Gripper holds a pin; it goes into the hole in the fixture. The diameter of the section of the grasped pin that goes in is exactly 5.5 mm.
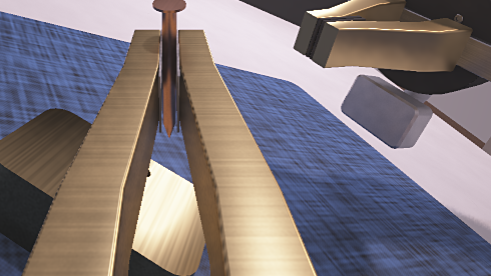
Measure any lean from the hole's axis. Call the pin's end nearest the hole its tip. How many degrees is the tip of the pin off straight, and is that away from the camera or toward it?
18°, away from the camera

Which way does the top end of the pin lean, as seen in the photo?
Left

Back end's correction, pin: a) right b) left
a

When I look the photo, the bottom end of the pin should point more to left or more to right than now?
left

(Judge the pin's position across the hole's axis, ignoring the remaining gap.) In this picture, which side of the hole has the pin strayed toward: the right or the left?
It has strayed toward the right.

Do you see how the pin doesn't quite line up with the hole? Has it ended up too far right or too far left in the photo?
It's ended up too far right.

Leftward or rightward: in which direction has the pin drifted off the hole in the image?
Rightward

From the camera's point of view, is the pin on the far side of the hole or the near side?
The far side

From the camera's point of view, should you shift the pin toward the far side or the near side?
The near side

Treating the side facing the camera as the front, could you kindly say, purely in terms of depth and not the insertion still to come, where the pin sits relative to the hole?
Behind it
